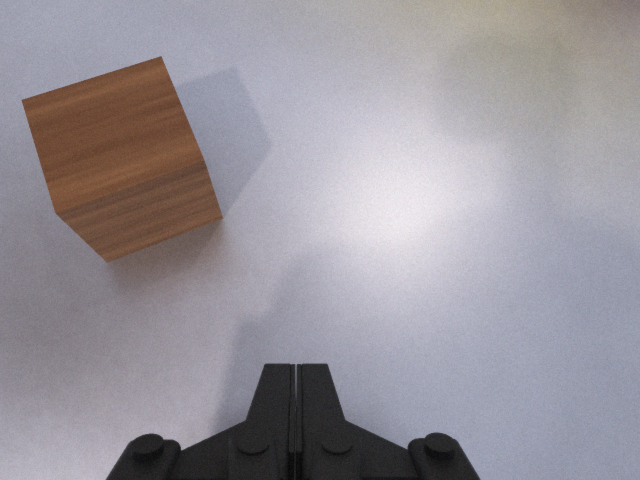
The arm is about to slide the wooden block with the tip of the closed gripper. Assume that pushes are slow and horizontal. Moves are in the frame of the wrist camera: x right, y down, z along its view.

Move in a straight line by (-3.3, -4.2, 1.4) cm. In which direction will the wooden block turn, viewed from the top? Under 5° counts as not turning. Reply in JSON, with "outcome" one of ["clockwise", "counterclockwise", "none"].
{"outcome": "none"}
